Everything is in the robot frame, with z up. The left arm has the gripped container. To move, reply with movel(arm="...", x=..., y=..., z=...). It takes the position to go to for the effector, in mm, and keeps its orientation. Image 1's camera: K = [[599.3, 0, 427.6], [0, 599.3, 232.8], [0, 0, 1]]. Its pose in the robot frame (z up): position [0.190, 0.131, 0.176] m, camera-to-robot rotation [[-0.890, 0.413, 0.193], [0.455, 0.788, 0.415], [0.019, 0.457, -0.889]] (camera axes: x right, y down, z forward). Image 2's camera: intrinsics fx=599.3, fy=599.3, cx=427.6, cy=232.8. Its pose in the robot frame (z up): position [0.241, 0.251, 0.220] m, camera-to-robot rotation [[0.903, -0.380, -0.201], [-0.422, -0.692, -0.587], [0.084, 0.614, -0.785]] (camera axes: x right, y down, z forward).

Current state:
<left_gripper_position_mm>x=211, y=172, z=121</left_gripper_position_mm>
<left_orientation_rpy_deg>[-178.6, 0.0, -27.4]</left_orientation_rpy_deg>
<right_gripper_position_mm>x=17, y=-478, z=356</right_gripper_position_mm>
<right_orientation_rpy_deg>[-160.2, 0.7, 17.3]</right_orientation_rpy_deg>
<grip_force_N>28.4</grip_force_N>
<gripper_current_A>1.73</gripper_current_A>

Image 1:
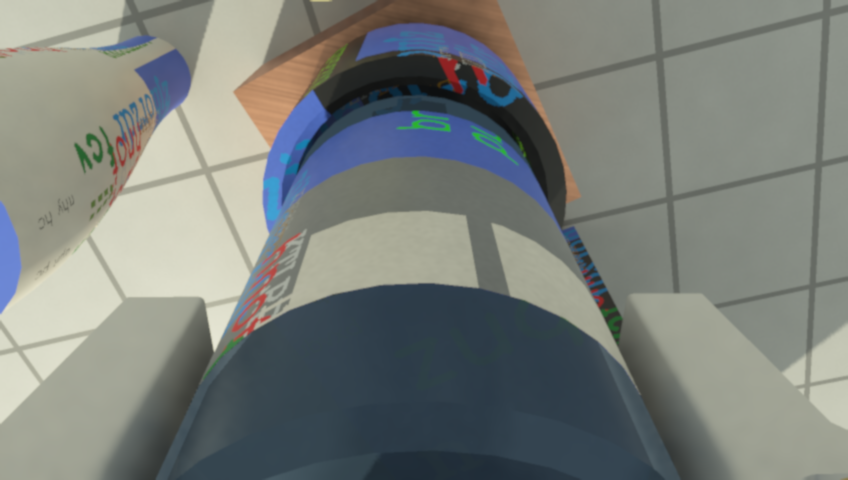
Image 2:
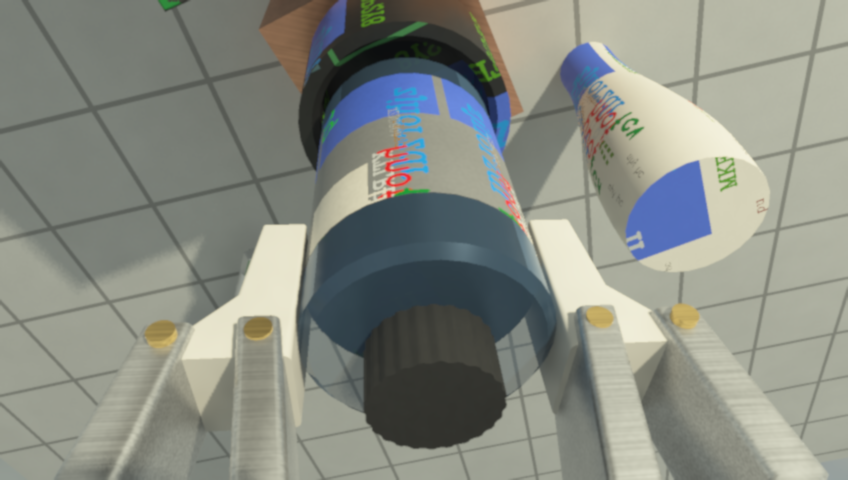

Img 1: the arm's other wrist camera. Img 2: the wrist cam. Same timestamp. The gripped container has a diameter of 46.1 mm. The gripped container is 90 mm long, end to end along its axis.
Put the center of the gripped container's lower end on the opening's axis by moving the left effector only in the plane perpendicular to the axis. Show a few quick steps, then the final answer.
Now at x=211, y=172, z=121
Move by x=0, y=1, z=0
x: 211 + 0 = 211
y: 172 + 1 = 173
z: 121 + 0 = 121
=> movel(arm="left", x=211, y=173, z=121)

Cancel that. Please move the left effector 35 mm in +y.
movel(arm="left", x=211, y=207, z=121)
